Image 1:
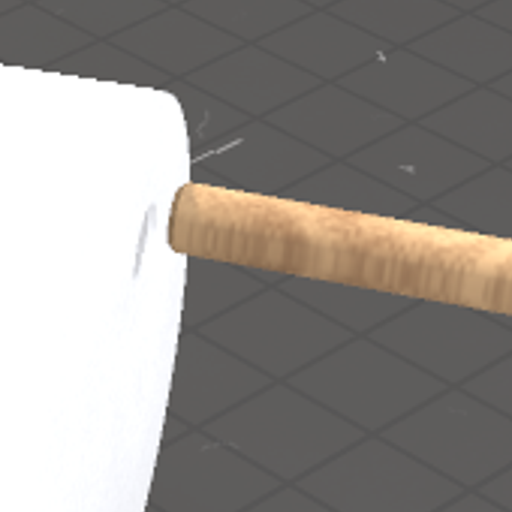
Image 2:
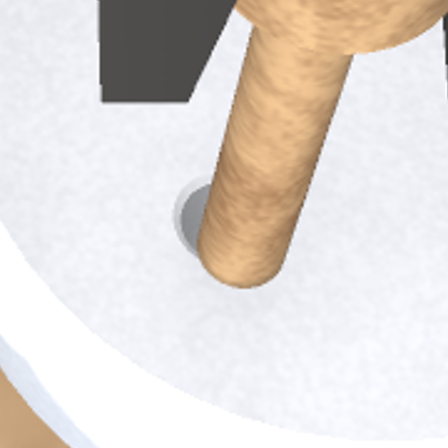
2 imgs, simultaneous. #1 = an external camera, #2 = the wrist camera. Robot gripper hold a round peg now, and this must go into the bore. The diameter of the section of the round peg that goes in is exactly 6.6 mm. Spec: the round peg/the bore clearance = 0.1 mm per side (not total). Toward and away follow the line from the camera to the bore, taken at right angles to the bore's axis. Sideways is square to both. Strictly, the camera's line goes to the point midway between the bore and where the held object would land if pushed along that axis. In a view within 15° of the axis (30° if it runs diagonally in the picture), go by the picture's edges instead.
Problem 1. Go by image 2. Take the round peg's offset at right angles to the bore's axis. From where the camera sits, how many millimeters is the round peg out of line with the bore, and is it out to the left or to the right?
1.7 mm, to the right
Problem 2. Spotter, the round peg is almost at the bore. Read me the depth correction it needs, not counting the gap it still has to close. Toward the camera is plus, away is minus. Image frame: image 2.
-3.5 mm
